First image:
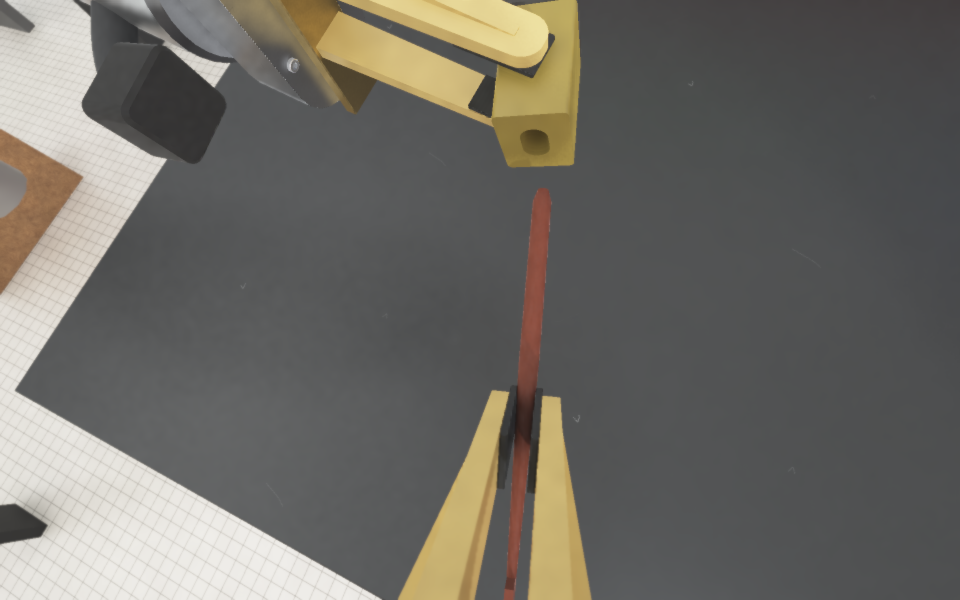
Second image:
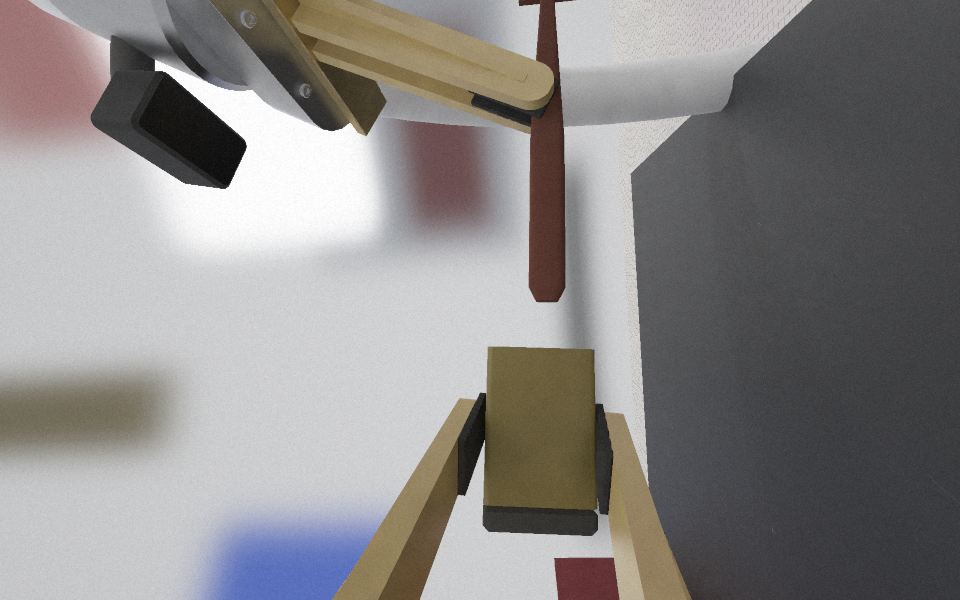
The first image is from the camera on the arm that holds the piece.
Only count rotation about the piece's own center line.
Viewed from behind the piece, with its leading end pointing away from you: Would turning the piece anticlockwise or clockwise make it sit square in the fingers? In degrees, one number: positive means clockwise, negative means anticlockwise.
0
